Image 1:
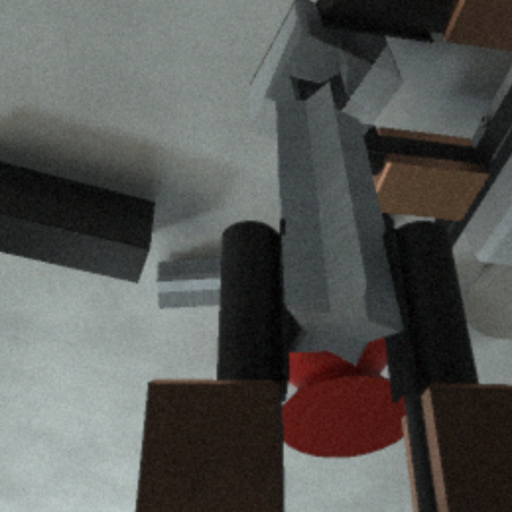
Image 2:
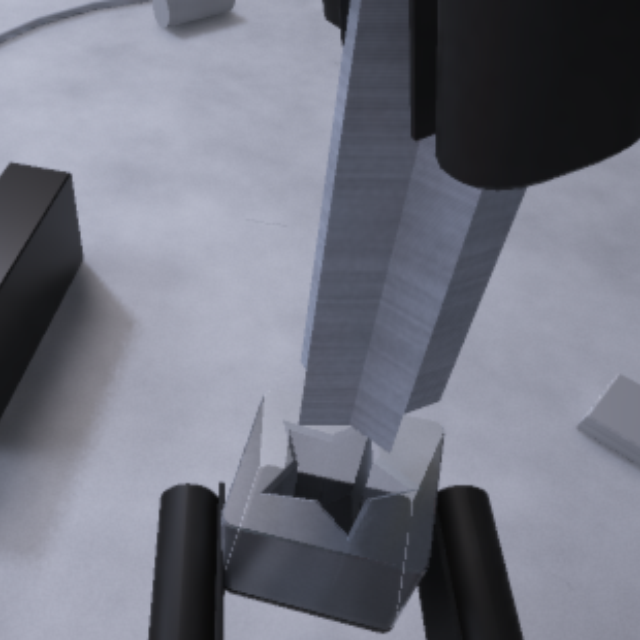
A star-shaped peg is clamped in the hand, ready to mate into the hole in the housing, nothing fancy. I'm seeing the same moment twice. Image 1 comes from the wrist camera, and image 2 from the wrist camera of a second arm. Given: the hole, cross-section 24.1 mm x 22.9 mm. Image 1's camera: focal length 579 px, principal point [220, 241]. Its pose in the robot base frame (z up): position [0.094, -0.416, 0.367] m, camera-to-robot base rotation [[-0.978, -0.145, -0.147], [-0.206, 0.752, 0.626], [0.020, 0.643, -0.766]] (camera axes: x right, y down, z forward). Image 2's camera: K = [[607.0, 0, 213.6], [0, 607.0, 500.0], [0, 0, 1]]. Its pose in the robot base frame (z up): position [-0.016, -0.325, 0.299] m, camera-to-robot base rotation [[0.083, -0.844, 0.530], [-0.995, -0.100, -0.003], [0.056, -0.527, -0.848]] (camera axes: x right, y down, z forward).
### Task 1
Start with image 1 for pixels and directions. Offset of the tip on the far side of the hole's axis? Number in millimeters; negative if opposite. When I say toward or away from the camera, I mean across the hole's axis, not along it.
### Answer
-4.2
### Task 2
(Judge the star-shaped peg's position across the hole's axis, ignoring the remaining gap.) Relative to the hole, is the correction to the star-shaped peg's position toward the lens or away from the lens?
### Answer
Away from the lens
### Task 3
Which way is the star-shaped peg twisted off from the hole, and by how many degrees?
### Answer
Counterclockwise, 11°
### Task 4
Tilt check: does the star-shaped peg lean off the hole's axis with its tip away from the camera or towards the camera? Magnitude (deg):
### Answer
1° away
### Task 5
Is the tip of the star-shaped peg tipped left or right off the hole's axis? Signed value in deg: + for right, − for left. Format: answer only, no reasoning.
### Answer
+1
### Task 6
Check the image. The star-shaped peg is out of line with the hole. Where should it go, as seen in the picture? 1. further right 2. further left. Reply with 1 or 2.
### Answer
1
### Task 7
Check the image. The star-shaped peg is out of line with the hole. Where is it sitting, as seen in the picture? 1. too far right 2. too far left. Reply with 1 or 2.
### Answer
2
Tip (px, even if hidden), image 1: [312, 119]
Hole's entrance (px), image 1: [324, 106]
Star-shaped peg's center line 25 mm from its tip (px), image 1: [320, 175]
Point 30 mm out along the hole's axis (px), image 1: [336, 169]
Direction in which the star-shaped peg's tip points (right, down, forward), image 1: [0.05, -0.69, 0.72]
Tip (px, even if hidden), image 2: [360, 400]
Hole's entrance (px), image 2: [338, 470]
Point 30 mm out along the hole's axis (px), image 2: [371, 334]
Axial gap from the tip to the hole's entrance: 12.1 mm
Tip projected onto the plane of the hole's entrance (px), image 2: [348, 447]
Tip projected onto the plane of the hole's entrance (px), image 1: [309, 96]
